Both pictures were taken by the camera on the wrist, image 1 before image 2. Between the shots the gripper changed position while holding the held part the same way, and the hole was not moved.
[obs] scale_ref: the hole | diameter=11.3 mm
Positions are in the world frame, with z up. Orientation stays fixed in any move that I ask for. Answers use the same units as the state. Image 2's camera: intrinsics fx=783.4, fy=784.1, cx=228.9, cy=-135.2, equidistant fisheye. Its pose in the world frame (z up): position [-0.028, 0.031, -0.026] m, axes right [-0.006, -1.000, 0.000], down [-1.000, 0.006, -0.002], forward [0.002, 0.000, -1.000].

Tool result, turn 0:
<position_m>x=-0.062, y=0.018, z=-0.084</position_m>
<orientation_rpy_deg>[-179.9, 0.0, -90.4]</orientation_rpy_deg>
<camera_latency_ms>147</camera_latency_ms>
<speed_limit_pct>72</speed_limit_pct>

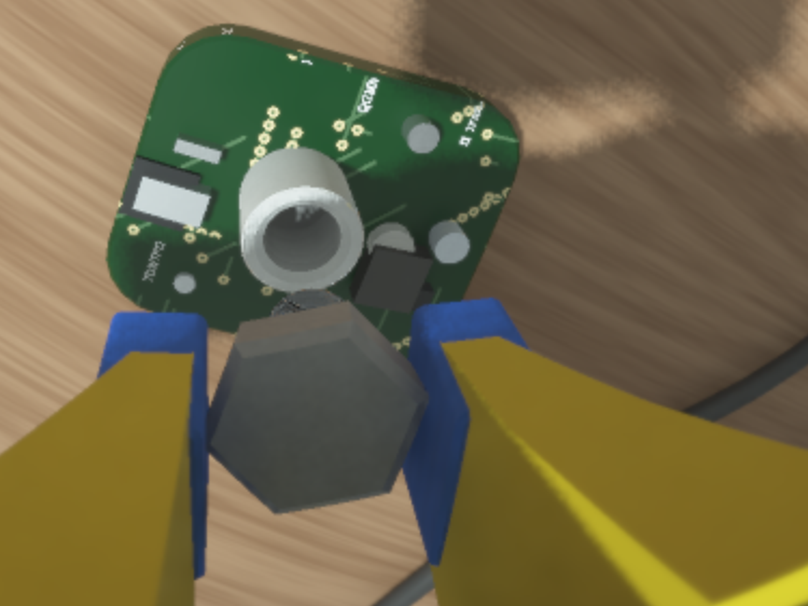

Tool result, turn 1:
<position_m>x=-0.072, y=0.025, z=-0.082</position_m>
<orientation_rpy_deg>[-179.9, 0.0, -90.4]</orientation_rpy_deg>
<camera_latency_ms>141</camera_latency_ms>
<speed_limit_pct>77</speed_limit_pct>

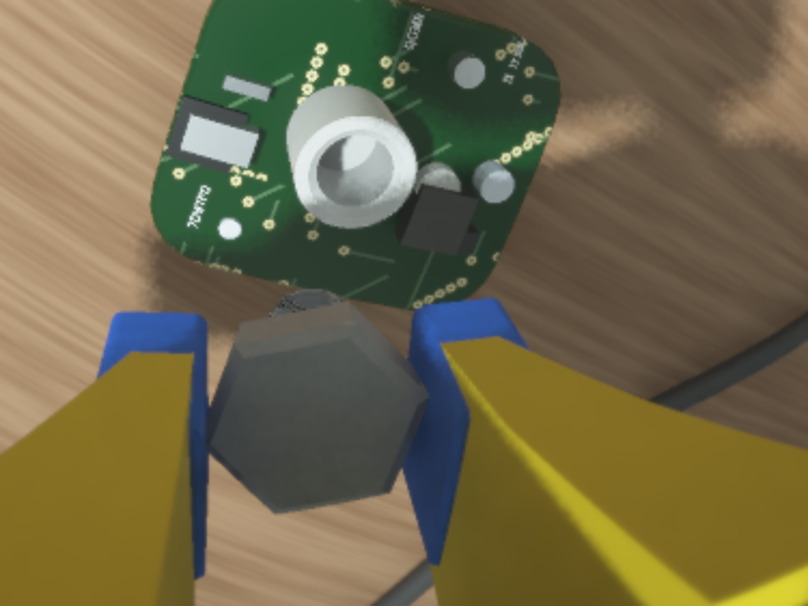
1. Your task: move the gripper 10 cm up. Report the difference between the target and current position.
x=0.000, y=0.000, z=0.100
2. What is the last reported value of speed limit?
77%
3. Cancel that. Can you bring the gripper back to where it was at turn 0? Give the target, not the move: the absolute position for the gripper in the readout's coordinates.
x=-0.062, y=0.018, z=-0.084
